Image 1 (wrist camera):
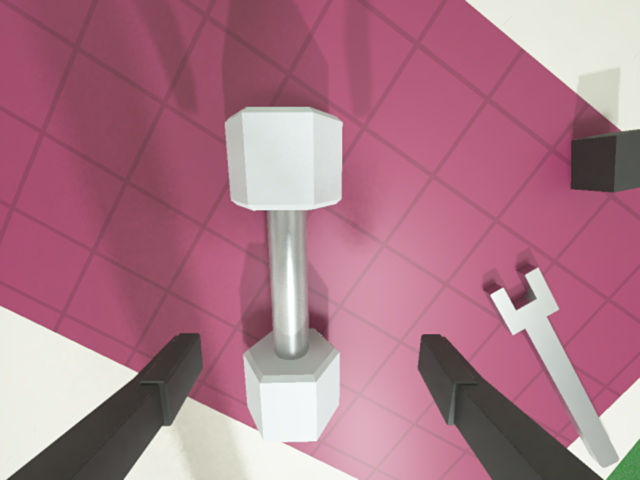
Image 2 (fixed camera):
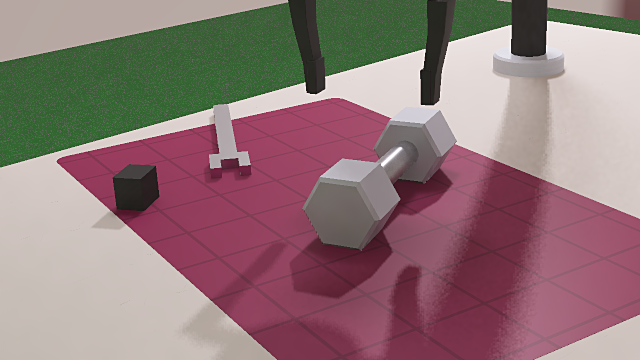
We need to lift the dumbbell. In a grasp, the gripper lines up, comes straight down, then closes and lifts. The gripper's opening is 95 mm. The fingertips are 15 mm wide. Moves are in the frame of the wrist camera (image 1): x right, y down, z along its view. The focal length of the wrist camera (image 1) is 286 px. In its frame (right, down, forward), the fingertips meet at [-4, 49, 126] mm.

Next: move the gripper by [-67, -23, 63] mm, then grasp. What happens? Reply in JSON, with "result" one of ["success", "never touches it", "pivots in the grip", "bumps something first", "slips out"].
{"result": "bumps something first"}

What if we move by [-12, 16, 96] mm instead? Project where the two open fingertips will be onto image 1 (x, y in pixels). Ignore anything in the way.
[237, 323] and [360, 324]

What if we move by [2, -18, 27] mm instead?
[226, 298] and [405, 299]

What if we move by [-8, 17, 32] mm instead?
[211, 359] and [384, 360]

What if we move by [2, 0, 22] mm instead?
[223, 334] and [407, 335]

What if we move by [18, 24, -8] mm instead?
[238, 416] and [468, 415]

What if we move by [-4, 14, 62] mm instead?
[234, 335] and [380, 336]

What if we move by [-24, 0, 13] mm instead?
[163, 340] and [359, 341]
